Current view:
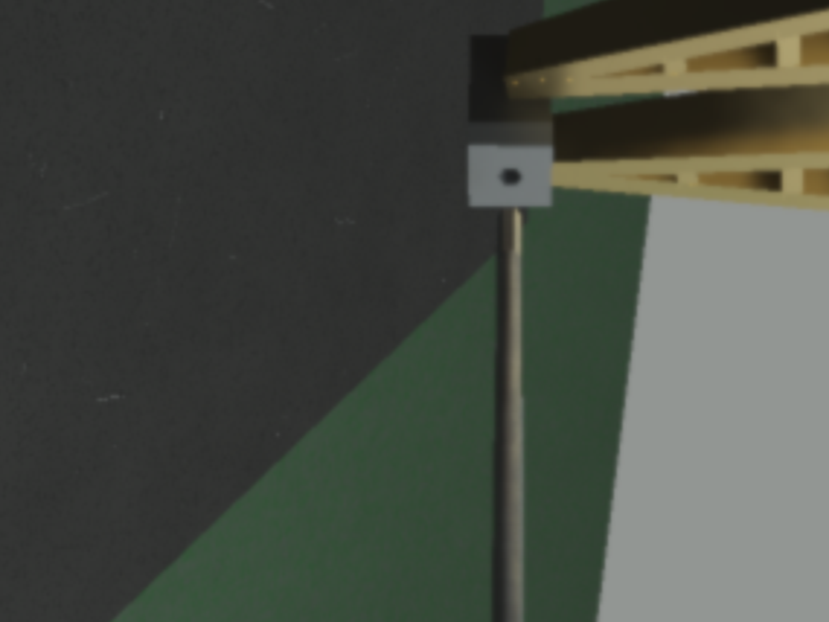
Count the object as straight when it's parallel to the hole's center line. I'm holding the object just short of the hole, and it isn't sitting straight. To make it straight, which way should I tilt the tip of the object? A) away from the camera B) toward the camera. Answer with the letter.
B
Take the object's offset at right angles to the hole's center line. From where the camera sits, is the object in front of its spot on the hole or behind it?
in front
